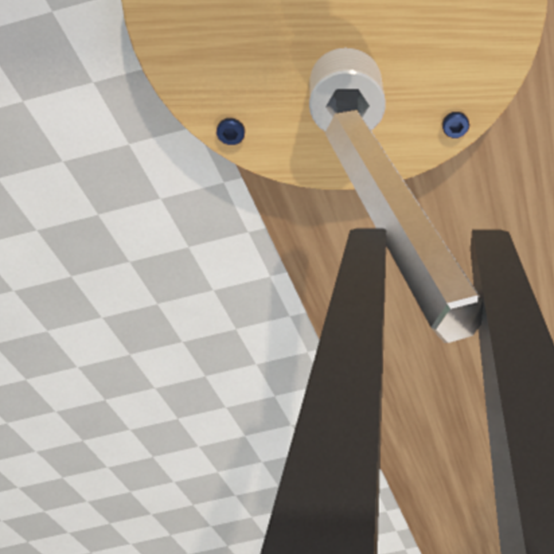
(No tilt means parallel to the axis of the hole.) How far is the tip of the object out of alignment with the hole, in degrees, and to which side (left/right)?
15 degrees, left

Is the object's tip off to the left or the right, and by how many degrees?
The left, 15°

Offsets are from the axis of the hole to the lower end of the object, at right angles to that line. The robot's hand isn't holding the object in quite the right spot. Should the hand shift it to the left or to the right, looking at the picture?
It should shift it to the right.
